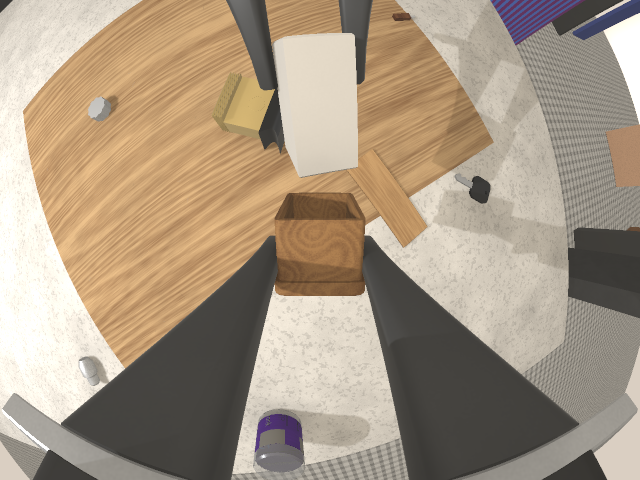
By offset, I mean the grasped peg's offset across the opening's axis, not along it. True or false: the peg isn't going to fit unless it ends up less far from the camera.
True

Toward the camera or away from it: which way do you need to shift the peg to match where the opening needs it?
Toward

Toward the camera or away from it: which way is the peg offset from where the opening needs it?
Away

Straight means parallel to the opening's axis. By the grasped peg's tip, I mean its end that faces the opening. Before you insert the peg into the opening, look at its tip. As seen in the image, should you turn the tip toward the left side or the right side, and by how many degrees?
The left side, 4.2 degrees

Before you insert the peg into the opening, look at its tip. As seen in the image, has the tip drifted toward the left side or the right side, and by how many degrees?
The right side, 4.2 degrees

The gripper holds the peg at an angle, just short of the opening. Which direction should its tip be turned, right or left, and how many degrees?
Left, 4.2 degrees

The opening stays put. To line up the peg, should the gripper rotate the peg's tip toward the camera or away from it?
Rotate the tip 18.8° toward the camera.

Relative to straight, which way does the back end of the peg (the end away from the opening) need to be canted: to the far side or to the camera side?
Far side

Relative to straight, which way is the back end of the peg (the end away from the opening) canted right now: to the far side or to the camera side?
Camera side

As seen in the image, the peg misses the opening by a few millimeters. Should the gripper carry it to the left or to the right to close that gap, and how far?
To the right, 0.8 mm

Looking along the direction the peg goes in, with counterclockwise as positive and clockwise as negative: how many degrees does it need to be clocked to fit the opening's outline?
-14.2°

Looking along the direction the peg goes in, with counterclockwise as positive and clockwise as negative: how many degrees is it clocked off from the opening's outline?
14.2°

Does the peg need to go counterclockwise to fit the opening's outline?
No

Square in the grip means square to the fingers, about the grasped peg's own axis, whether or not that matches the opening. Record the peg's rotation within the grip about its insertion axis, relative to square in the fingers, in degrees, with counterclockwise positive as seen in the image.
+28.8°

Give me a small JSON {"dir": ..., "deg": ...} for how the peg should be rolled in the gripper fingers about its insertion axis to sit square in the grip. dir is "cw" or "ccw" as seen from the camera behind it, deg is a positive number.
{"dir": "cw", "deg": 28.8}

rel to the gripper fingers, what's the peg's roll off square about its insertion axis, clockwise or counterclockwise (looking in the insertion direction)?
counterclockwise
